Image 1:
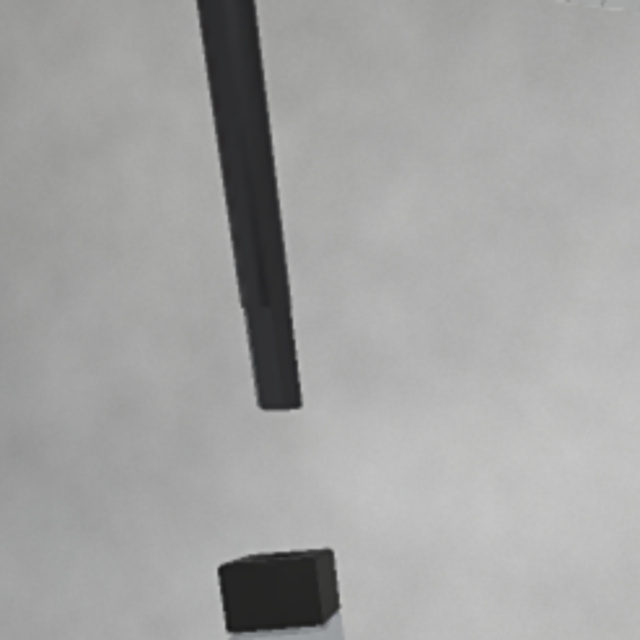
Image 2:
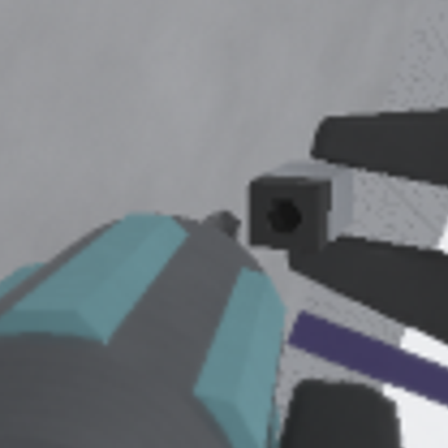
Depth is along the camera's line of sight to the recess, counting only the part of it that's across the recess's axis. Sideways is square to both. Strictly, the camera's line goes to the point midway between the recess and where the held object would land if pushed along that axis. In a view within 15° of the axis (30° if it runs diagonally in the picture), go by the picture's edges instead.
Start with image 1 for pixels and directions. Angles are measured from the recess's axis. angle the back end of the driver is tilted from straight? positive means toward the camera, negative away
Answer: +13°
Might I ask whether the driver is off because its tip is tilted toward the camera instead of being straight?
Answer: No
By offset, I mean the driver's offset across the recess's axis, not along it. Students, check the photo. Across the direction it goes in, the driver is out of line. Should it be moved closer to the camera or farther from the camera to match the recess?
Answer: Closer
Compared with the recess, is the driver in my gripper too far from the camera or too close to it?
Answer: It's too far from the camera.
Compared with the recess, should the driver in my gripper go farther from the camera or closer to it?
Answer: It should go closer to the camera.
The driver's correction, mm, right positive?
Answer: -2 mm
